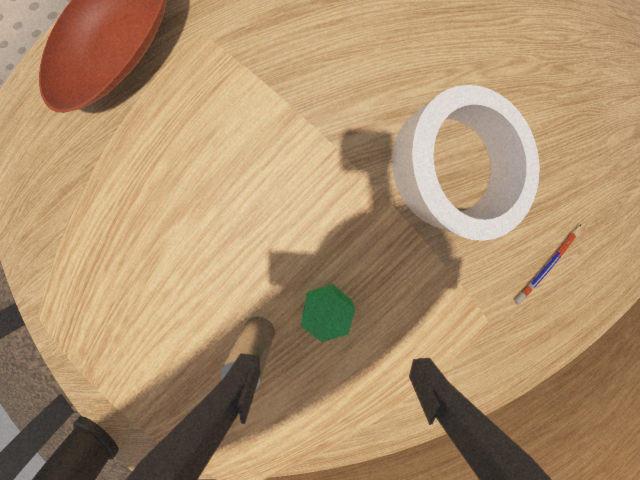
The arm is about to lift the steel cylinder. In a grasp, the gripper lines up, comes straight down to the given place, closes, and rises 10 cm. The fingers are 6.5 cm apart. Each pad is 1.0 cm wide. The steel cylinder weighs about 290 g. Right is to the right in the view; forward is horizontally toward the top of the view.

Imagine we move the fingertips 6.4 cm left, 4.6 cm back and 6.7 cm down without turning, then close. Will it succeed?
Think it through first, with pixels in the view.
Open fingertips: (201, 353) and (286, 363)
Their height above the table: 4.4 cm
Way in: clear.
The fingers overlap it by 2.3 cm from their tips.
Width at the pads: 2.7 cm
Once gripped, the pads press on it head-on.
Weight: about 290 g
Center of mass: (251, 351), 0.1 cm horizontally from the middle of where it's gripped
The pads can hold that.
Answer: Yes

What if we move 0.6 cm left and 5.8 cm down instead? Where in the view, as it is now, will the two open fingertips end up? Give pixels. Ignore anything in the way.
(269, 308) and (375, 312)

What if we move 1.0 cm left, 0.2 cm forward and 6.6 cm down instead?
(264, 300) and (366, 304)

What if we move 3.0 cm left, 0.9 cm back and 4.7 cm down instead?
(229, 327) and (337, 335)

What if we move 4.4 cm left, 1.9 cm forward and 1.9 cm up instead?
(137, 338) and (305, 362)
